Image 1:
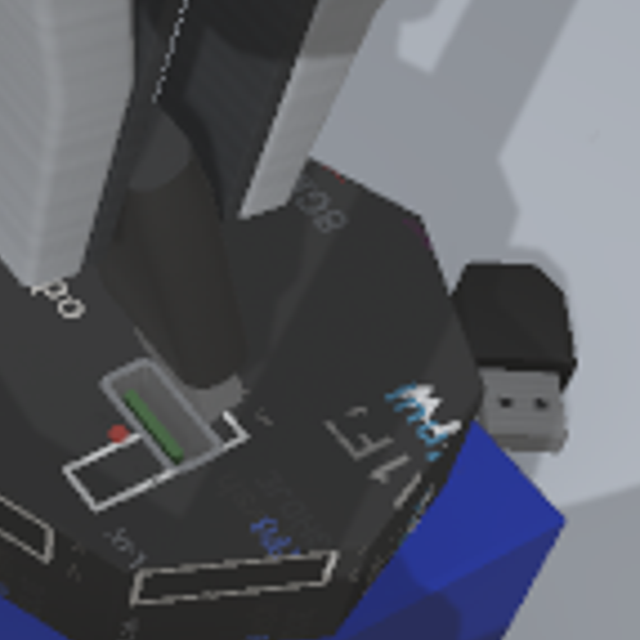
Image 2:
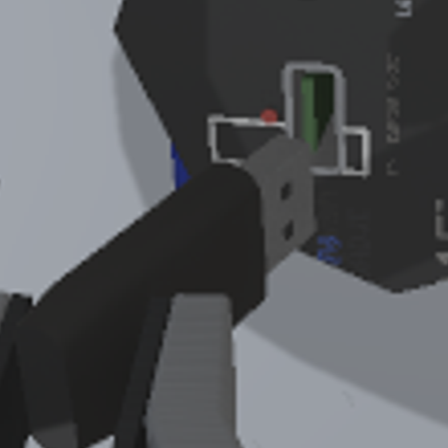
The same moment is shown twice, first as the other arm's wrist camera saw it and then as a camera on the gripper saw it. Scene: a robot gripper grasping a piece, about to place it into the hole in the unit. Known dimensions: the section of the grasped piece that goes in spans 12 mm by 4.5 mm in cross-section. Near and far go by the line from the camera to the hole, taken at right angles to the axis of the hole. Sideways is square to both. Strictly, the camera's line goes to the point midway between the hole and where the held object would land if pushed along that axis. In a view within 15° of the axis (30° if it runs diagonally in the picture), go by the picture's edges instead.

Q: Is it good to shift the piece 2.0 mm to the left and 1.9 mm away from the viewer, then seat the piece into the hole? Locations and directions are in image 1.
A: No. Tilt the piece's rear end 14 degrees to the right and 15 degrees away from the viewer, pivoting on its tip. Then make that move, and guide it straight in.
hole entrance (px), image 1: (161, 415)
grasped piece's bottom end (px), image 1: (191, 371)
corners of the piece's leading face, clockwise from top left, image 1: (139, 342), (175, 317), (244, 400), (207, 426)
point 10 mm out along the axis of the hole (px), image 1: (174, 354)
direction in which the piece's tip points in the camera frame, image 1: [0.24, 0.35, 0.91]
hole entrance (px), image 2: (314, 119)
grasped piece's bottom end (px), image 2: (297, 183)
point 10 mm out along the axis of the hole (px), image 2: (296, 160)
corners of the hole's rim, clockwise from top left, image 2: (290, 68), (335, 72), (338, 168), (295, 165)
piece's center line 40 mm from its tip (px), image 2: (79, 364)
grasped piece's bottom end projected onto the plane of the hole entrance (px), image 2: (316, 140)
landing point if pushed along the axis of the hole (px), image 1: (176, 433)
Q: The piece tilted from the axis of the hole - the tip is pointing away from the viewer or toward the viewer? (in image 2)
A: toward
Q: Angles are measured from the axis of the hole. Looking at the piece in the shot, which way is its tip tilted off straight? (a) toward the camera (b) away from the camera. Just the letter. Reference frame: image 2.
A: a
